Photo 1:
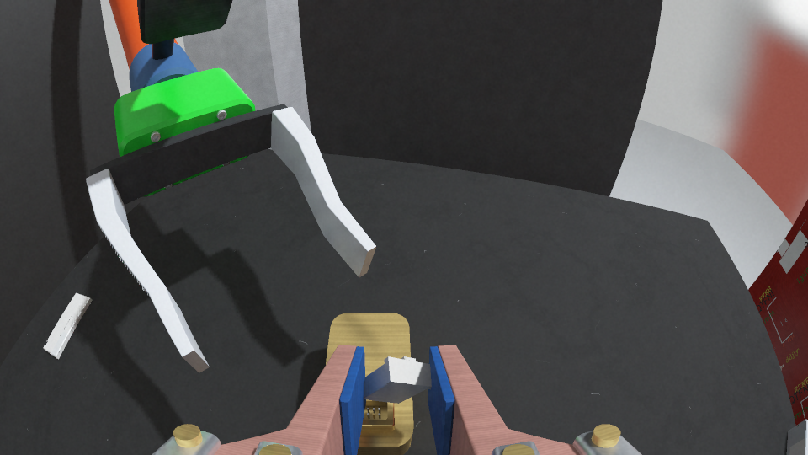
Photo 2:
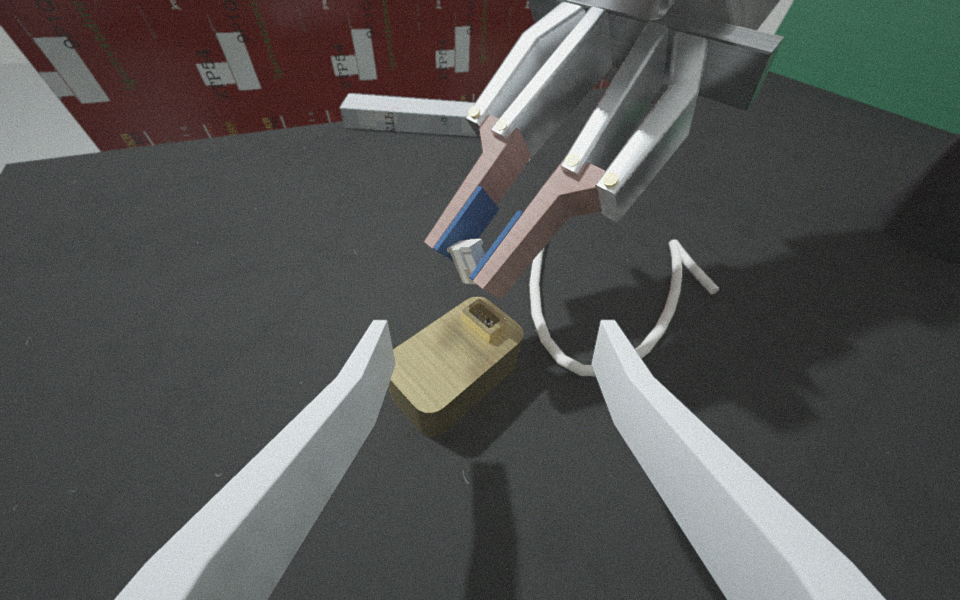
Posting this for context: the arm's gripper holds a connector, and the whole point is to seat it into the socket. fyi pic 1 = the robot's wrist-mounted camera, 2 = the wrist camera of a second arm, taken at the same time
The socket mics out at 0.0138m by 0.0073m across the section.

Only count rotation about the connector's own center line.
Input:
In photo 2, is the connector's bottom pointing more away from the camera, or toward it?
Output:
away
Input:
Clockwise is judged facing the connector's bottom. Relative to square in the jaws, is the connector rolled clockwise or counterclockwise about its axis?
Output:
clockwise
